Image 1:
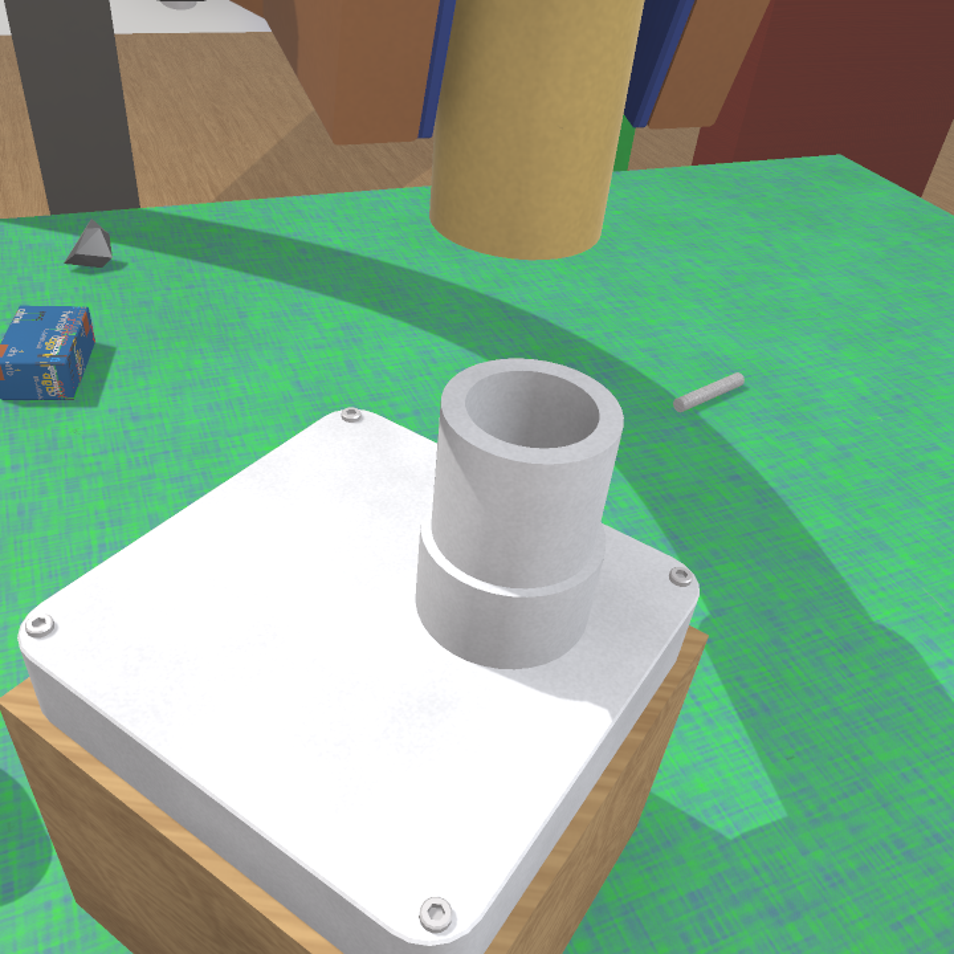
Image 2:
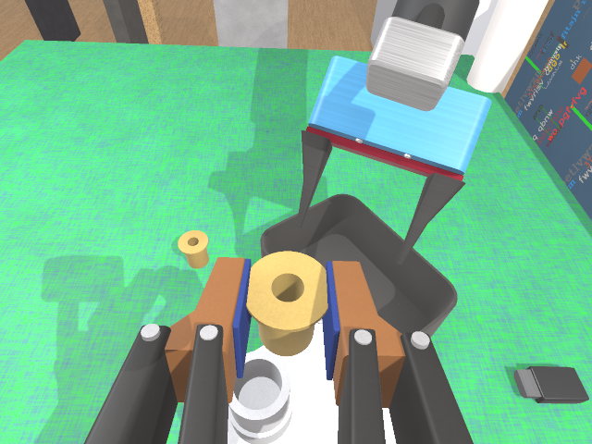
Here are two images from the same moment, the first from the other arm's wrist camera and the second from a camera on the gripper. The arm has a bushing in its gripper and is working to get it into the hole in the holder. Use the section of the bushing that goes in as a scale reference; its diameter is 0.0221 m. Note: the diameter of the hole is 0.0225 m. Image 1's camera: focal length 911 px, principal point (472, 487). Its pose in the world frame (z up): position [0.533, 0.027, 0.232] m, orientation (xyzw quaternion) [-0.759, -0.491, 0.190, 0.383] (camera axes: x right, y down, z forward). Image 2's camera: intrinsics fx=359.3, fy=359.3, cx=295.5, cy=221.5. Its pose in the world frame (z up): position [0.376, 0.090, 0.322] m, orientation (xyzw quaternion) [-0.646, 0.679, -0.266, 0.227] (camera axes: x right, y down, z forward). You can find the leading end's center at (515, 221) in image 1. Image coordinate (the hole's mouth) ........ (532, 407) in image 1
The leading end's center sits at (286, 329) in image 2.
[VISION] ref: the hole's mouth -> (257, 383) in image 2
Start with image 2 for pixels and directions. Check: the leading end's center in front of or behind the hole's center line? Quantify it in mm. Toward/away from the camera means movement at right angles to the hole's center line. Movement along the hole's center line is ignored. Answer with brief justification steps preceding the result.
Image 2: leading end at (286, 329), hole at (257, 383)
Image 1: leading end at (515, 221), hole at (532, 407)
Let g be the gap along the axis, d the offset away from image 2's camera, and s the offset to the right in image 2
s ≈ 13.3 mm
In image 2 it looks 17.4 mm out along the axis: 0.29 g + 0.95 d - 0.12 s = 17.4
In image 1 it looks 23.1 mm out along the axis: 0.83 g - 0.45 d - 0.33 s = 23.1
Solving: g = 37.7 mm, d = 8.5 mm
So: behind, 8.5 mm
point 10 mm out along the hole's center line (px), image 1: (540, 355)
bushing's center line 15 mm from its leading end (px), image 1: (530, 99)
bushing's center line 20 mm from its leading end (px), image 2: (287, 305)
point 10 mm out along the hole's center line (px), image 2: (256, 376)
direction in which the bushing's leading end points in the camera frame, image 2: [-0.03, 0.65, 0.76]
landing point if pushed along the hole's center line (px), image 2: (285, 362)
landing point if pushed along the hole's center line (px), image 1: (486, 454)
